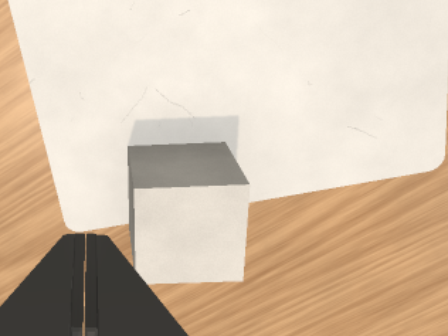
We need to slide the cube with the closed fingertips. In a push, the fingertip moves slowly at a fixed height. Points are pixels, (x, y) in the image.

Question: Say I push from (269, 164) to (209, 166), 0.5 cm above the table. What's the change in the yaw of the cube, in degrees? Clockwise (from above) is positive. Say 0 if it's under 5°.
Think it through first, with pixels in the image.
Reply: In the image, it goes mostly left.
The center of mass is at (182, 210). Projected to the push's height, it's at (176, 191).
The push's line passes above the center of mass.
Pushing left, above the center of mass, turns it counterclockwise.
Answer: -19
